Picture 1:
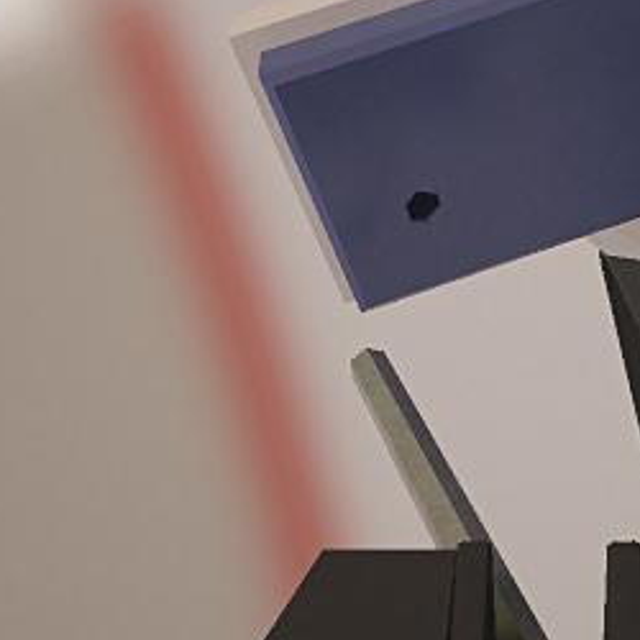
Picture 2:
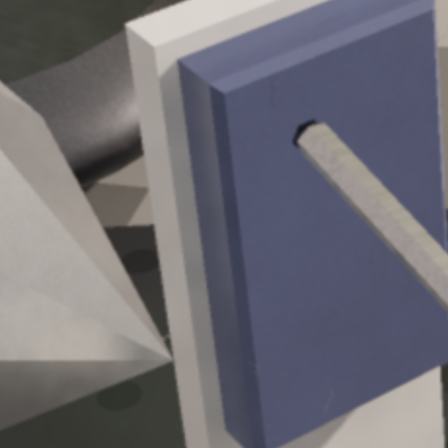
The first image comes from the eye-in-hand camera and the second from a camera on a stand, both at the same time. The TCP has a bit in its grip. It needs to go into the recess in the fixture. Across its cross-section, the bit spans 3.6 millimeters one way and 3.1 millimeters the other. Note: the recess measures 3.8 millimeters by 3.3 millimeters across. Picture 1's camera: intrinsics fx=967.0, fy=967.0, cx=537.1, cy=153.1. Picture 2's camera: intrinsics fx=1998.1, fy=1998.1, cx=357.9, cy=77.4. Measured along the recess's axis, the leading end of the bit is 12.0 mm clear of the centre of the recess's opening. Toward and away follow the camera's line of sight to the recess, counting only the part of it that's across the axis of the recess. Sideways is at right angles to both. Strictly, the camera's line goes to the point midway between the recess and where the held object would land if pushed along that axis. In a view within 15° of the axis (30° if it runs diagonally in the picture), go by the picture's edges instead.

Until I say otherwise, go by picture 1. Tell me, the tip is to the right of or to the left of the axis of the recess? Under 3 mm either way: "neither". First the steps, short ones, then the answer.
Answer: Tip at x=367, y=363, recess at x=423, y=207
Gap along the axis ≈ 12.0 mm
Pushed straight in, it lands at x=360, y=289
Its miss has a component of 75.2 px to the left
Scale that way ≈ 10.26 px/mm
Offset = 75.2 / 10.26 = 7.3 mm
=> left

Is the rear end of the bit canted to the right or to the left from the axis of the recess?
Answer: right

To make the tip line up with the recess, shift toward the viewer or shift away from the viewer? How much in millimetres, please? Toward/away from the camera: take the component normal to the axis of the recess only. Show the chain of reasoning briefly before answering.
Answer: Picture 1: tip at x=367, y=363, recess at x=423, y=207
Picture 2: tip at x=311, y=136, recess at x=307, y=135
Let g be the gap along the axis, d the offset away from picture 1's camera, and s the offset to the right in picture 1
s ≈ -7.3 mm
In picture 1 it looks 12.4 mm out along the axis: 0.49 g + 0.87 d + 0.07 s = 12.4
In picture 2 it looks 0.4 mm out along the axis: 0.69 g - 0.55 d + 0.48 s = 0.4
Solving: g = 12.1 mm, d = 8.0 mm
=> 8.0 mm toward

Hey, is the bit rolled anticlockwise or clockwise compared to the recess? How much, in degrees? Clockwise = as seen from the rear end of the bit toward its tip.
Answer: 14° clockwise

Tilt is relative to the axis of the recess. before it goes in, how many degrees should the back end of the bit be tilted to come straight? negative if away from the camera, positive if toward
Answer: -3°
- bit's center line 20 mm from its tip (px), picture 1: x=444, y=508
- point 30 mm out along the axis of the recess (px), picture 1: x=470, y=410
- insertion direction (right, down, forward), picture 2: [-0.56, -0.40, 0.72]
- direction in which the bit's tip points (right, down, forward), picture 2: [-0.57, -0.58, 0.58]
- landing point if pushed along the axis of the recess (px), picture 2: x=245, y=85
